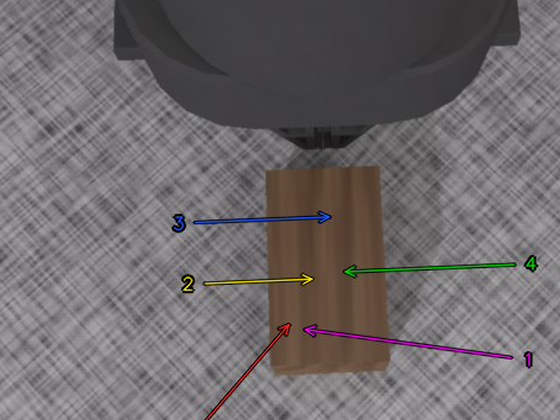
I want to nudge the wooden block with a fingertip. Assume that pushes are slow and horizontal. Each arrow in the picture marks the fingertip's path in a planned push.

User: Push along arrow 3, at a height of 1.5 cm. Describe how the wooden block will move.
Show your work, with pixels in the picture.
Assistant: The push goes from (194, 222) to (329, 217).
In the picture, it goes mostly right.
The center of mass is at (327, 273).
The push's line passes above the center of mass.
Pushing right, above the center of mass, turns it clockwise.
Answer: It slides, and turns clockwise by about 40° (seen from above).
